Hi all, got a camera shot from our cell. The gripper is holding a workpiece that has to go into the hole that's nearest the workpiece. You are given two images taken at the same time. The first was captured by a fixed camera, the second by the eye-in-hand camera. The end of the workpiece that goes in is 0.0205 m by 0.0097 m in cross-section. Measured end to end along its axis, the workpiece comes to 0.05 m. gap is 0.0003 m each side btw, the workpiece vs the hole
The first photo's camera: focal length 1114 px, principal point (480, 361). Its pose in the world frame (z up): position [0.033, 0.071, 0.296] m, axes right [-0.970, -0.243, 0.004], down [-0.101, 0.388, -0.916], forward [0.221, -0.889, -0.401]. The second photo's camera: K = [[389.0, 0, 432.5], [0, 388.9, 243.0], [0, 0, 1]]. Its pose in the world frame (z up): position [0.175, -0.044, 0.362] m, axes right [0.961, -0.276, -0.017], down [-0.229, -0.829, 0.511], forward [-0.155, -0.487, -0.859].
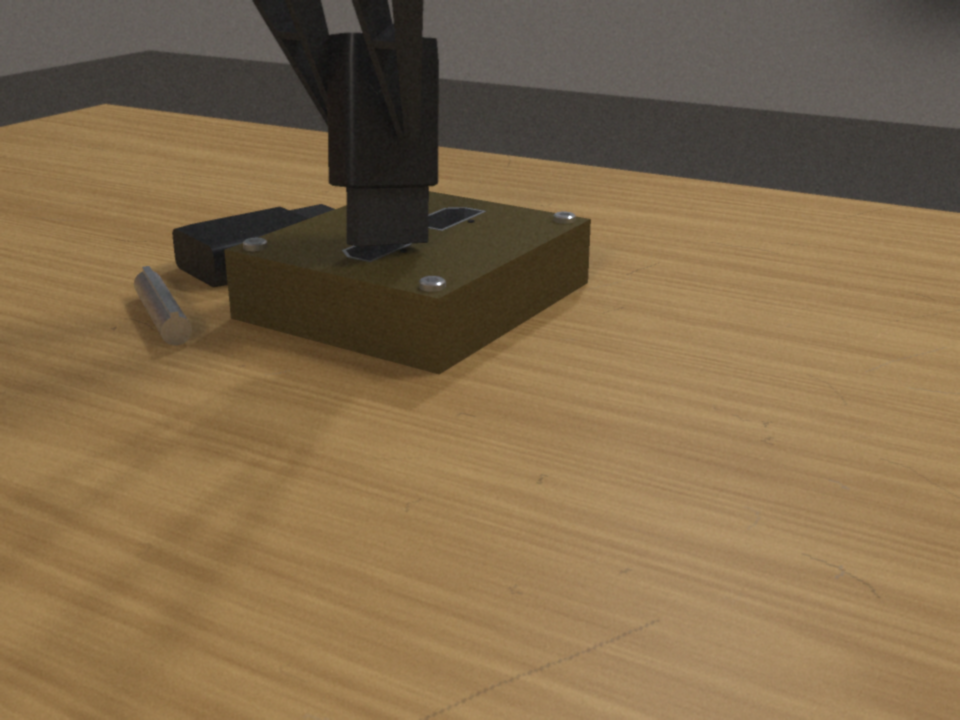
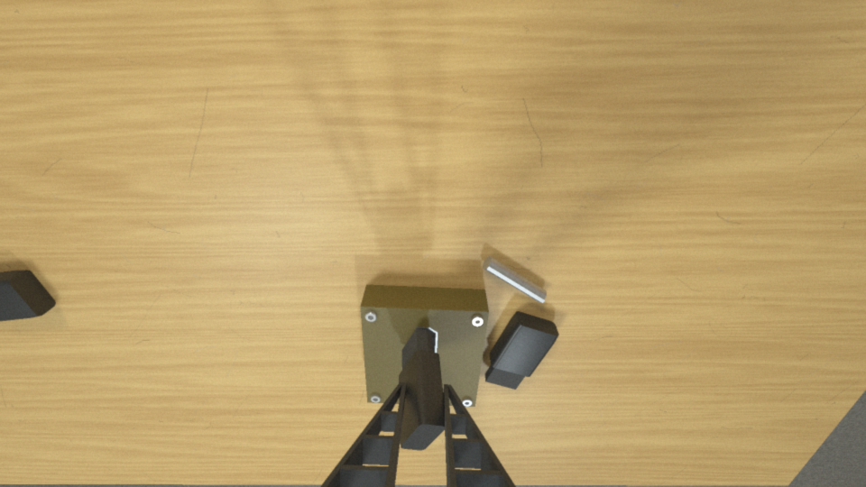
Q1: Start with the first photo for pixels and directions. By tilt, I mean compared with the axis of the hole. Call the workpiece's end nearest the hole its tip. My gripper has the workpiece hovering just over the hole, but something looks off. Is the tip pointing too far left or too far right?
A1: Too far left.

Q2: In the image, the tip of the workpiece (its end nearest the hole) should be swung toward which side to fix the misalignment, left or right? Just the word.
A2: right
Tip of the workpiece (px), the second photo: (417, 340)
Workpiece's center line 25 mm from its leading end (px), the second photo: (419, 384)
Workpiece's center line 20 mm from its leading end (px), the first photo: (383, 162)
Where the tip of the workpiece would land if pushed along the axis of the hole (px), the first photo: (384, 253)
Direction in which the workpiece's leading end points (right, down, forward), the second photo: [-0.08, -0.66, 0.75]

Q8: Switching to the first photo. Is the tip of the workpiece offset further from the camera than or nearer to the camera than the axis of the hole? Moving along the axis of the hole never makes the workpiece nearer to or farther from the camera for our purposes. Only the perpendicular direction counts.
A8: Nearer
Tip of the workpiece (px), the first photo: (384, 242)
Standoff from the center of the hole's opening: 2.9 mm
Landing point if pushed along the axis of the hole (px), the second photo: (417, 336)
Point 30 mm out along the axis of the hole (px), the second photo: (424, 388)

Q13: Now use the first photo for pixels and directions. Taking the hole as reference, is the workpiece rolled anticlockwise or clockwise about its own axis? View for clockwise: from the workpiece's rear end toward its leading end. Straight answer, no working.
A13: Clockwise

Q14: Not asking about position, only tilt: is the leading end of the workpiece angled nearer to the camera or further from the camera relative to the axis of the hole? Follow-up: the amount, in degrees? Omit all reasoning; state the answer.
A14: 12 degrees nearer

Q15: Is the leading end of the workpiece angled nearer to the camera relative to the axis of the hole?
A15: Yes
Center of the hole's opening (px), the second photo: (426, 342)
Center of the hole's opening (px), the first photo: (378, 246)
